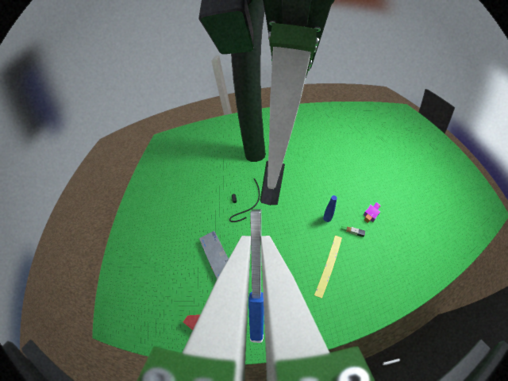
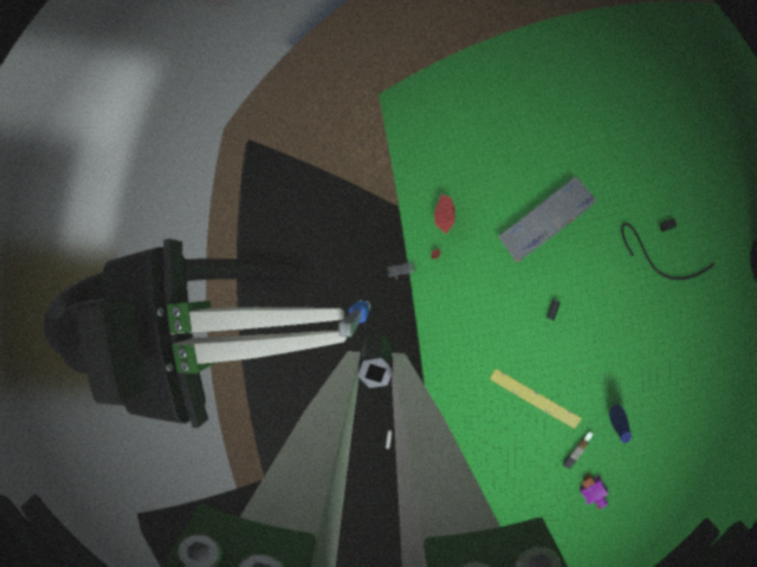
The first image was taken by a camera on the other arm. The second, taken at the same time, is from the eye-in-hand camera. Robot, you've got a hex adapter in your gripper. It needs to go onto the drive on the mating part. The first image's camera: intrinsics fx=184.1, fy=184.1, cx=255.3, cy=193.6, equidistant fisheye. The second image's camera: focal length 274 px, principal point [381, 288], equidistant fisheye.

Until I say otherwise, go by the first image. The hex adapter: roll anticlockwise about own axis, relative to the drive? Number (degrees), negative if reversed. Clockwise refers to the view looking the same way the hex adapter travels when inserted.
-17
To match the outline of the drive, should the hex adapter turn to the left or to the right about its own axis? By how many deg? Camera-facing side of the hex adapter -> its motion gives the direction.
Right, 17 deg
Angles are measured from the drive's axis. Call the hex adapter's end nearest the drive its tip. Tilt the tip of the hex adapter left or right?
Right
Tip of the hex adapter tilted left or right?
Left
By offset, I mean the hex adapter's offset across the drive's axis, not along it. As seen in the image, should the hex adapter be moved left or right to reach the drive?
Left
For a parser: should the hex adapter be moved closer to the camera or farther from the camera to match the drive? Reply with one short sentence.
It should be moved closer to the camera.
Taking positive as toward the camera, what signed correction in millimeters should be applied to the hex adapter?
+14 mm
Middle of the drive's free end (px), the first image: [256, 210]
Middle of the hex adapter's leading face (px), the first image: [268, 202]
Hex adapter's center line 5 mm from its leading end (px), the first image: [269, 195]
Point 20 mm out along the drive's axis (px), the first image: [255, 178]
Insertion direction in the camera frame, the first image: [0.01, 0.98, 0.21]
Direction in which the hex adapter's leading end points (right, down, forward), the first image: [-0.15, 0.96, 0.23]
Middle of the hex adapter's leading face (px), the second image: [376, 345]
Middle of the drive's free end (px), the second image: [345, 330]
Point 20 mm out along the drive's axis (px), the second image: [339, 338]
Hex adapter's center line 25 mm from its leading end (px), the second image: [375, 369]
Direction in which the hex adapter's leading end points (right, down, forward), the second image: [0.00, -0.17, 0.99]
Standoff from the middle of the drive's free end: 1 mm
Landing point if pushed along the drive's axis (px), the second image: [376, 345]
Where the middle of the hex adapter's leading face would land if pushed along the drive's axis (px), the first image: [268, 204]
